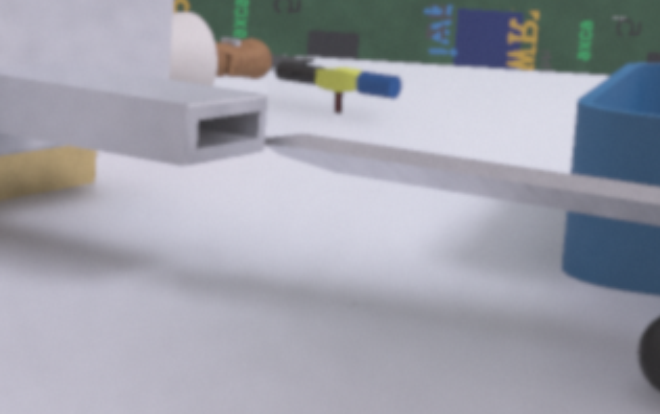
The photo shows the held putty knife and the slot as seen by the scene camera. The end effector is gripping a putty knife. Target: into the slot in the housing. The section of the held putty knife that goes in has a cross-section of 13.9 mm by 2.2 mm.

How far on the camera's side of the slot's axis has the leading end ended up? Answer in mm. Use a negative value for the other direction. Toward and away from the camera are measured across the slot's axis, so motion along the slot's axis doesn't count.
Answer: -3.9
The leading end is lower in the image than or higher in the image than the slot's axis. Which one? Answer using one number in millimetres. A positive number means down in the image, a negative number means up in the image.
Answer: 1.4
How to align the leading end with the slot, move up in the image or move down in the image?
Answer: up
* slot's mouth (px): [229, 129]
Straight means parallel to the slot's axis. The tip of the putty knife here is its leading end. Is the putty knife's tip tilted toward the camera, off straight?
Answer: Yes.
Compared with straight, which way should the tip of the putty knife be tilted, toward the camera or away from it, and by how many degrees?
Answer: Away from the camera, 5°
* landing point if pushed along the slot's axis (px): [241, 140]
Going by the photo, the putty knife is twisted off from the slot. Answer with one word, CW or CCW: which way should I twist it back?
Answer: CCW
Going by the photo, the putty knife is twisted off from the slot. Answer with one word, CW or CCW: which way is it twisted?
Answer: CW
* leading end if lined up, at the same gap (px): [260, 134]
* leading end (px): [272, 146]
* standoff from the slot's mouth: 5.6 mm
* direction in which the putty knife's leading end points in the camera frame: [-0.91, -0.13, 0.38]
